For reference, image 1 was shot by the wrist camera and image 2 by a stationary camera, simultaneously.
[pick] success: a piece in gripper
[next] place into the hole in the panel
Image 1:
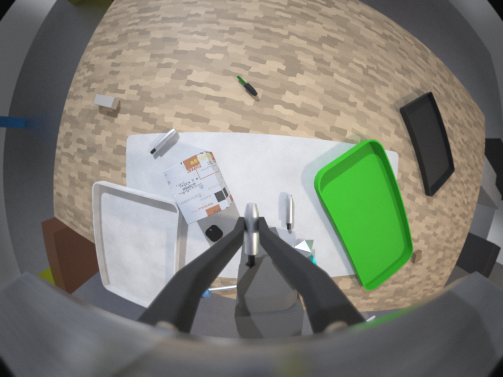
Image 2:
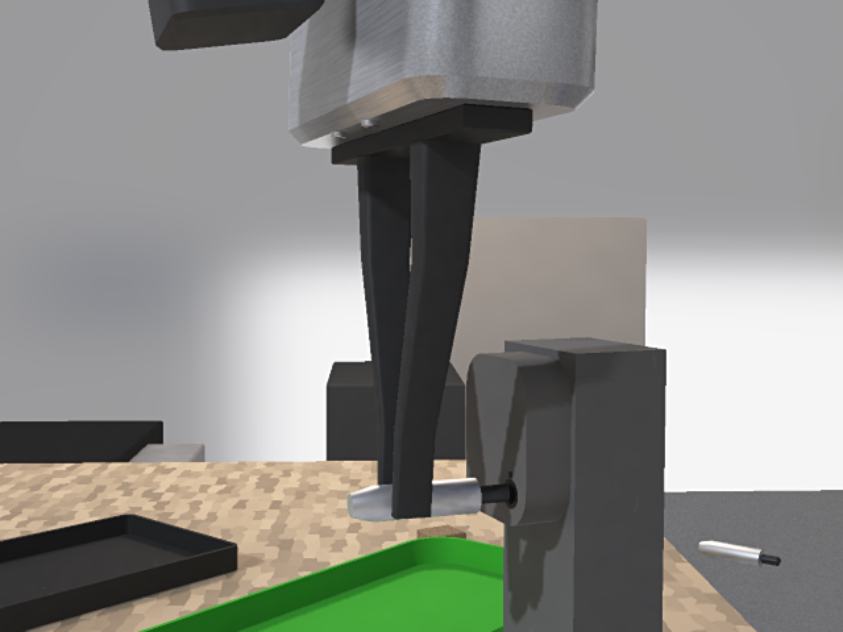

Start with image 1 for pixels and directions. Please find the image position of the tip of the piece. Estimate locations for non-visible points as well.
(251, 263)
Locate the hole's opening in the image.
(250, 264)
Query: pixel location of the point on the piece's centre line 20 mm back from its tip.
(251, 241)
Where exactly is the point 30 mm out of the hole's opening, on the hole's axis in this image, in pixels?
(247, 229)
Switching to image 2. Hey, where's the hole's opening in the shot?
(510, 493)
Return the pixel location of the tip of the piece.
(508, 492)
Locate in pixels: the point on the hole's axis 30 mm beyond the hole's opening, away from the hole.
(420, 503)
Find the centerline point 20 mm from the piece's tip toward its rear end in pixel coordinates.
(447, 497)
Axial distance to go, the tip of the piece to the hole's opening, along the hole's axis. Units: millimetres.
0.3 mm
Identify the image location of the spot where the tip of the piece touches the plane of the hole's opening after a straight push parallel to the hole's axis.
(509, 492)
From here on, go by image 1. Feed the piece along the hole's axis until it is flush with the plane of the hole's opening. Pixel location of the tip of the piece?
(251, 264)
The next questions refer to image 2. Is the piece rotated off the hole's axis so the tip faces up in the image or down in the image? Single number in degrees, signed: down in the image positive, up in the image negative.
1
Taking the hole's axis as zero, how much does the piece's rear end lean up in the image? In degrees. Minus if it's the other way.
1
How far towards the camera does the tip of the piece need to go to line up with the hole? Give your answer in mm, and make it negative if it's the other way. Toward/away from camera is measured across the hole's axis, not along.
0.5
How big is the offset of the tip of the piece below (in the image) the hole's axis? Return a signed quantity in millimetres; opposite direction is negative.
-0.4
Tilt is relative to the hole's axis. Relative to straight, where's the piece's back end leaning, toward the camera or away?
It's leaning away from the camera.
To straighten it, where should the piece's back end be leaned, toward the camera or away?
It should be leaned toward the camera.
